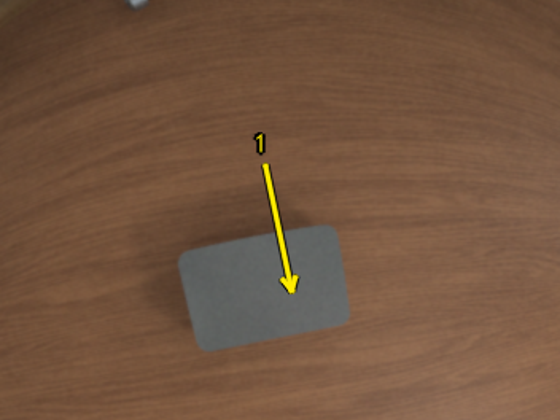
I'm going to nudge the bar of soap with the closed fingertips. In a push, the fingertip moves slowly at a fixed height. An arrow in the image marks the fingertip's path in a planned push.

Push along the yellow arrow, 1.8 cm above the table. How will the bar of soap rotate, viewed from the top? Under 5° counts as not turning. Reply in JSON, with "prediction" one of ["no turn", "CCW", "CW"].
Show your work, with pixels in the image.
The push goes from [265, 165] to [291, 290].
In the image, it goes mostly down.
The center of mass is at [264, 285].
The push's line passes right of the center of mass.
Pushing down, right of the center of mass, turns it clockwise.
Answer: {"prediction": "CW"}
